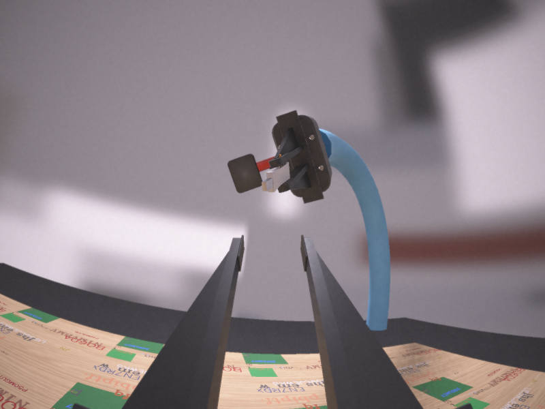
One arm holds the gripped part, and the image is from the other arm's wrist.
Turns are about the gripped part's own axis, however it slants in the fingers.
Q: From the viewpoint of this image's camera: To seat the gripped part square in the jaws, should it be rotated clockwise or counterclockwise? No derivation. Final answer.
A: Counterclockwise
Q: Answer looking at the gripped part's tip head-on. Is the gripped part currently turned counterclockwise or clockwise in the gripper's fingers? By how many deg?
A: Clockwise, 14°
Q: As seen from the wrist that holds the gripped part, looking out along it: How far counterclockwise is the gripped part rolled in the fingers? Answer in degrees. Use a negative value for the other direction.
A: 14
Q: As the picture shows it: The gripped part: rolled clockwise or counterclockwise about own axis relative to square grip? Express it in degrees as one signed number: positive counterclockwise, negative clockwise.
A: -14
